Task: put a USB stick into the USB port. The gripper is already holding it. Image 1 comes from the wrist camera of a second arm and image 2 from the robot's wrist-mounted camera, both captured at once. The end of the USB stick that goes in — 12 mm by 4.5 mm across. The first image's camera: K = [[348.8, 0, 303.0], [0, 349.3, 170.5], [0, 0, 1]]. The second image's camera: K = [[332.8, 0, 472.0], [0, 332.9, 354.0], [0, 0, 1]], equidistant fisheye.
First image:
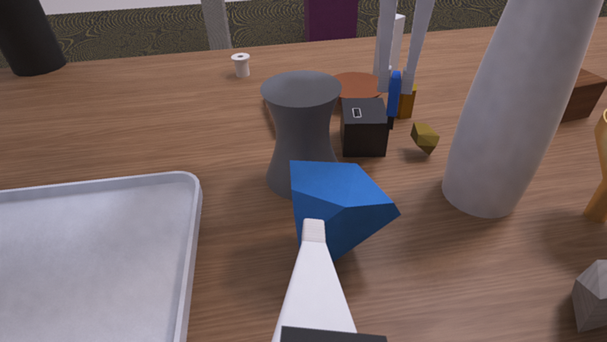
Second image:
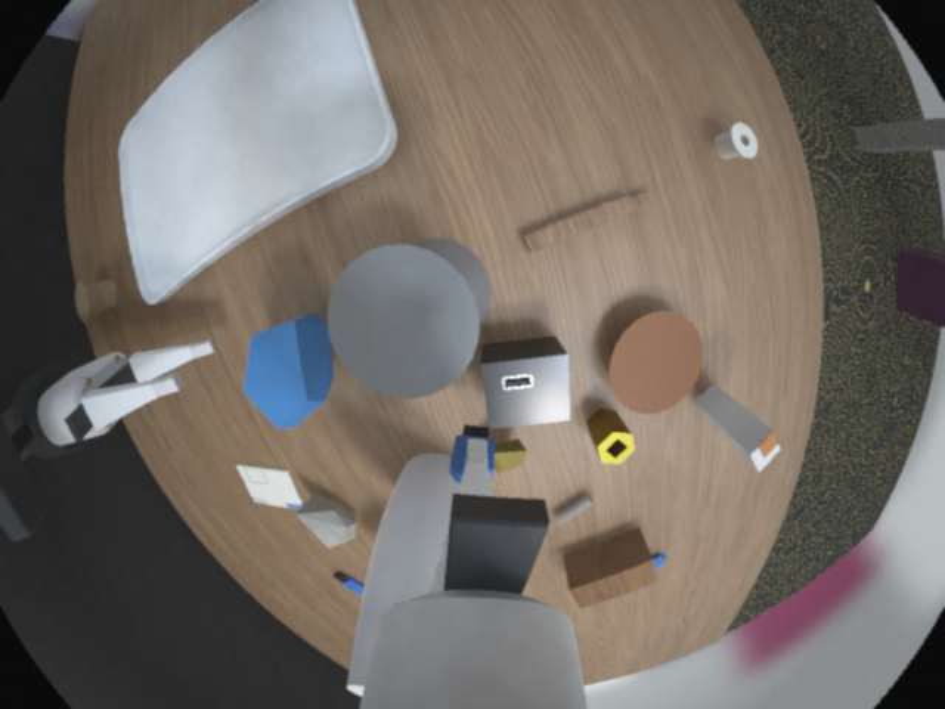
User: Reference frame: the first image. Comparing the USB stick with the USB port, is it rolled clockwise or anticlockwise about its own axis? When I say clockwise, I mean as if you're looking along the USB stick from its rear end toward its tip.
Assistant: Clockwise
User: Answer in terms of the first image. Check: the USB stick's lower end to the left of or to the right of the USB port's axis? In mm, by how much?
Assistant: Right, 25.1 mm
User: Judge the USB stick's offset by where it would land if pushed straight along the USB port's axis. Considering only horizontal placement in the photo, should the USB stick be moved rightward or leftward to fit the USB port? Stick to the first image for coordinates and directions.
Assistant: It should be moved leftward.
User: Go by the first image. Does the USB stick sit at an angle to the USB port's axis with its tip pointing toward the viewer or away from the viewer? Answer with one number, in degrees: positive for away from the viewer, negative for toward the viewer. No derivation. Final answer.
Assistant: 0.4
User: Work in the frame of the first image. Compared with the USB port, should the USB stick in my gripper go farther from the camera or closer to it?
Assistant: It should go farther from the camera.
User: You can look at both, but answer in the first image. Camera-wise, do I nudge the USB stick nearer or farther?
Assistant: farther
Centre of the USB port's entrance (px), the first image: (356, 112)
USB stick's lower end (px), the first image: (390, 125)
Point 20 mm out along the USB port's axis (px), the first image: (358, 88)
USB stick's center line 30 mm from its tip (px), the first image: (394, 86)
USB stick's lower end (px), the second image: (476, 429)
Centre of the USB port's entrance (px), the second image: (517, 382)
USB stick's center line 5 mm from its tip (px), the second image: (475, 434)
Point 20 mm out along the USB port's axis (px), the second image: (520, 402)
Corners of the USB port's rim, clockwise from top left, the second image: (503, 378), (530, 375), (531, 385), (504, 388)
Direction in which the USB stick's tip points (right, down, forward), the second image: [0.06, -0.30, 0.95]
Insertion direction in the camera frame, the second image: [0.06, -0.32, 0.95]
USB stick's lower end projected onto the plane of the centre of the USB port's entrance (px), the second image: (476, 427)
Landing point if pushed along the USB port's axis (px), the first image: (389, 127)
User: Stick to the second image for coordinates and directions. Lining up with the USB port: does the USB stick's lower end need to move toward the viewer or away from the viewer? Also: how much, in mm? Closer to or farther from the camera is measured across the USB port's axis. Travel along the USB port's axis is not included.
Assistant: Toward, 23.4 mm
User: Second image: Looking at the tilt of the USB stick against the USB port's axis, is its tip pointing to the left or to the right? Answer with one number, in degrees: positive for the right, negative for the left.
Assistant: 0.3
